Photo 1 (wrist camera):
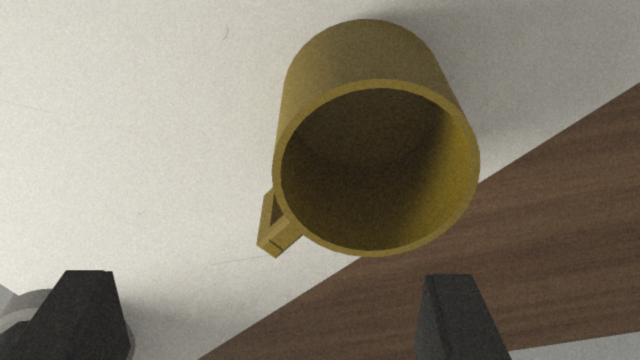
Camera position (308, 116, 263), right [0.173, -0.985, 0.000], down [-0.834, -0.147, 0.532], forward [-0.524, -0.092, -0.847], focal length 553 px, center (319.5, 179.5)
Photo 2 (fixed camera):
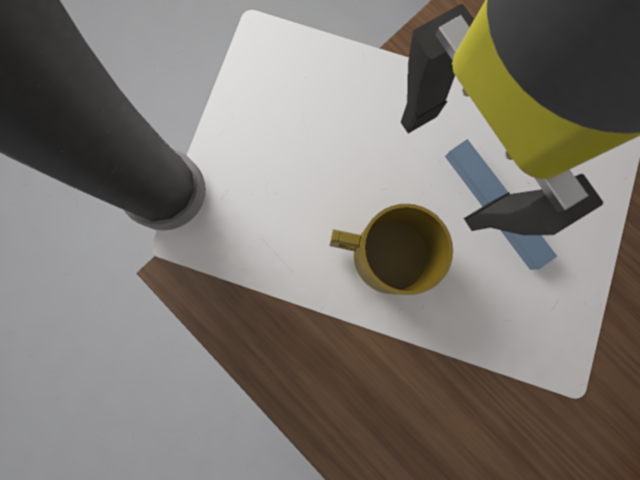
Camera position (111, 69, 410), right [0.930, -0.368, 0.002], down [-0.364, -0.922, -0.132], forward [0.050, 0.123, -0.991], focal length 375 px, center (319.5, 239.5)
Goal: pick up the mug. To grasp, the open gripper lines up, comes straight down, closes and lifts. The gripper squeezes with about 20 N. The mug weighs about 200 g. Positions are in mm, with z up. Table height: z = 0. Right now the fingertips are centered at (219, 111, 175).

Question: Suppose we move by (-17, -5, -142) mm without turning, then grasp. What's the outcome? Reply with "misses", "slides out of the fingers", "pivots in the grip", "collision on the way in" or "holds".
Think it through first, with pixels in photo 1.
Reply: Open fingertips: (228, 109) and (371, 111)
Their height above the table: 34 mm
Way in: clear.
The fingers overlap it by 42 mm from their tips.
Width at the pads: 7 mm
Once gripped, the pads press on it about 5° from head-on.
Weight: about 200 g
Center of mass: (358, 134), 36 mm horizontally from the middle of where it's gripped
The pads can hold that.
Answer: holds

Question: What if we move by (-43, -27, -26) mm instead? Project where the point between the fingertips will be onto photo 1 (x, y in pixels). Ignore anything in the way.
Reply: (348, 358)
